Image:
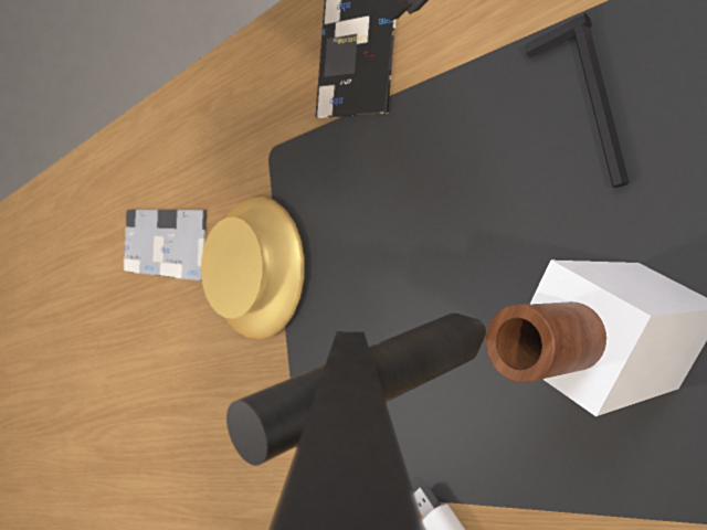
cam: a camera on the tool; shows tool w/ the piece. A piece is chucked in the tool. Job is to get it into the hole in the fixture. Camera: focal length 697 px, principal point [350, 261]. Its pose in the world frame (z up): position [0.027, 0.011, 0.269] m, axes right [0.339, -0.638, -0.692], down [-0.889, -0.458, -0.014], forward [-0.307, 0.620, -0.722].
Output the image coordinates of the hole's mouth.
[518, 343]
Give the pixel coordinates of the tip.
[476, 329]
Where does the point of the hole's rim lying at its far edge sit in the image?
[495, 346]
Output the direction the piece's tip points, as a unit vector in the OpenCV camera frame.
[0.71, -0.20, 0.67]
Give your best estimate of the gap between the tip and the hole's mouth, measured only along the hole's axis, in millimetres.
2.3
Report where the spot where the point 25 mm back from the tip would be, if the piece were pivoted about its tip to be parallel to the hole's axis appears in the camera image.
[421, 335]
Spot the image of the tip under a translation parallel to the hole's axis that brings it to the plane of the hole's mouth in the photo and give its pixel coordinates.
[481, 329]
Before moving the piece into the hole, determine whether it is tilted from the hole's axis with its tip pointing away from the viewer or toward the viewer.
Toward
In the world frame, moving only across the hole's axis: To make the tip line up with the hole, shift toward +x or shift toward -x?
+x
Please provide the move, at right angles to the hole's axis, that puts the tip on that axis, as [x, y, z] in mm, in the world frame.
[2.5, -11.8, 0.0]
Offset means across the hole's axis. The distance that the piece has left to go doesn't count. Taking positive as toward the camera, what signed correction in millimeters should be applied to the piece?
+11.0 mm
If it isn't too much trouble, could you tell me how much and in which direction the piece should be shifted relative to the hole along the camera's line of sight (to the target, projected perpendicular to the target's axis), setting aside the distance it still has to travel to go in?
11.0 mm toward the camera
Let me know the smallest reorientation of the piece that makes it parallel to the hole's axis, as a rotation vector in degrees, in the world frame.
[-3, 12, 0]
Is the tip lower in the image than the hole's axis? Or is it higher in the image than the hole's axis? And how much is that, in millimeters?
5.2 mm higher
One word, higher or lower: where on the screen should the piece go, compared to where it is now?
lower
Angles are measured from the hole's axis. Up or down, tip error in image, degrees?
Up 12°
